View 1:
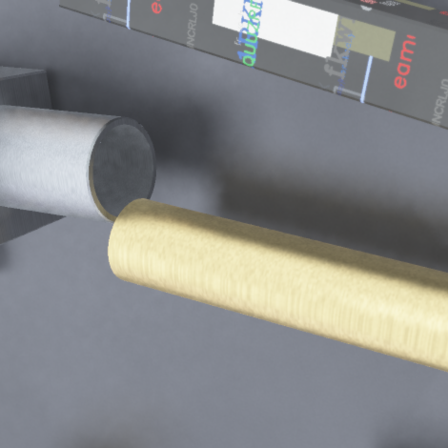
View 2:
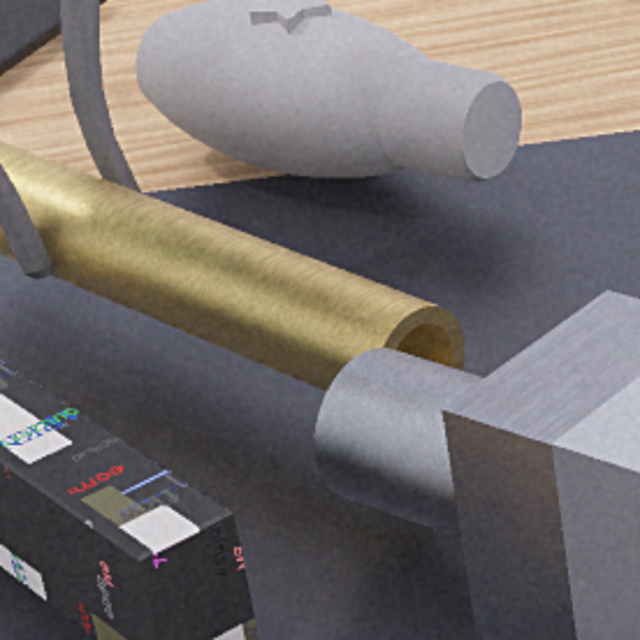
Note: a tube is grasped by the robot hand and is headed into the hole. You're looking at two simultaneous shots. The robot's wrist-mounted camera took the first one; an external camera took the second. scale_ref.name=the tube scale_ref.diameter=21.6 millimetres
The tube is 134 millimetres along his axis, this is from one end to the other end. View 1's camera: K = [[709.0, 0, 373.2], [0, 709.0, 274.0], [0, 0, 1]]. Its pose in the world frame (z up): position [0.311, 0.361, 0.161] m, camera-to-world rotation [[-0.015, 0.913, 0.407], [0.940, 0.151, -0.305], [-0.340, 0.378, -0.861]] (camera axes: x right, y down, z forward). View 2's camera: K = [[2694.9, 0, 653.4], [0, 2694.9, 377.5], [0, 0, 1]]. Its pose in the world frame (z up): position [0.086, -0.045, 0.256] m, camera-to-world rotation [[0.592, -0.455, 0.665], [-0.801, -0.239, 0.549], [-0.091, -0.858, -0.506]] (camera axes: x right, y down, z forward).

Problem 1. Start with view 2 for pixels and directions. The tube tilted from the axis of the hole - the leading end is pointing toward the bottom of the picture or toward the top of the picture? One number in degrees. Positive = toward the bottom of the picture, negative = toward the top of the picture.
3

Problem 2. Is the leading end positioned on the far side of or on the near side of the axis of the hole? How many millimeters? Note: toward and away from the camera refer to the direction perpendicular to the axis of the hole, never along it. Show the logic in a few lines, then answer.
View 2: leading end at [421, 365], hole at [366, 422]
View 1: leading end at [136, 239], hole at [124, 171]
Let g be the gap along the axis, d the offset away from view 2's camera, and s the offset downward in view 2
s ≈ -12.4 mm
In view 2 it looks -5.9 mm out along the axis: 0.78 g - 0.63 d - 0.01 s = -5.9
In view 1 it looks 4.2 mm out along the axis: 0.79 g + 0.53 d + 0.32 s = 4.2
Solving: g = 2.1 mm, d = 12.2 mm
Final answer: Far side, 12.2 mm

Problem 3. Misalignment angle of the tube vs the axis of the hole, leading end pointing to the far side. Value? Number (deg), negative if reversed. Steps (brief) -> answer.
Leading end at [421, 365]
50 mm back along its center line: [237, 291]
If it were straight, that would be at [218, 301]
The difference has a component of 13.7 px to the far side
At about 3.66 px/mm, that's 13.7 / 3.66 = 3.7 mm
Its tail end leans asin(3.7 / 50) = 4° that way, so its leading end points to the near side
Final answer: -4
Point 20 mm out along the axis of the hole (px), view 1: [194, 180]
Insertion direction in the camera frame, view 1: [-0.94, -0.15, 0.30]
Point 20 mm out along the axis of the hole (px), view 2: [281, 394]
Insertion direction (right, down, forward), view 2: [0.80, 0.24, -0.55]
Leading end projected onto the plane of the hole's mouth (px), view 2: [430, 368]
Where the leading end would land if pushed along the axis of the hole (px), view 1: [129, 238]

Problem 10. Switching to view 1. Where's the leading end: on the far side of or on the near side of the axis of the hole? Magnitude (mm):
Far side, 5.0 mm
